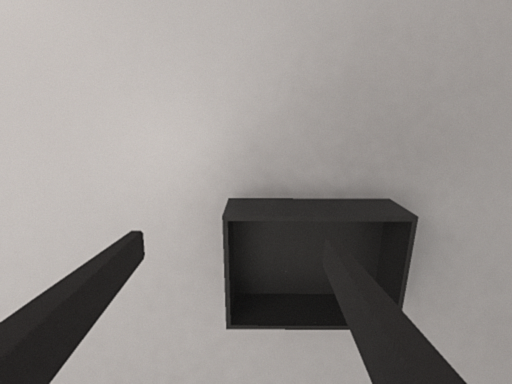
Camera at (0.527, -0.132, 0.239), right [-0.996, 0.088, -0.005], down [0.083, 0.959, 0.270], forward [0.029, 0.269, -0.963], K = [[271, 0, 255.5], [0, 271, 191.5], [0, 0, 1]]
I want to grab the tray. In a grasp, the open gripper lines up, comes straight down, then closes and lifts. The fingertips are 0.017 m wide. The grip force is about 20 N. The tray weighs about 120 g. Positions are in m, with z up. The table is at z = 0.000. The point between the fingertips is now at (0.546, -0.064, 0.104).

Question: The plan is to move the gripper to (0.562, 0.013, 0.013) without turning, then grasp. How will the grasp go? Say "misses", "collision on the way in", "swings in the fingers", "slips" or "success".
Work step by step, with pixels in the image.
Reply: Open fingertips: (181, 275) and (285, 279)
Their height above the table: 0.013 m
Way in: clear.
The fingers overlap it by 0.034 m from their tips.
Width at the pads: 0.004 m
Once gripped, the pads press on it head-on.
Weight: about 120 g
Center of mass: (309, 257), 0.076 m horizontally from the middle of where it's gripped
The pads can hold that.
Answer: success
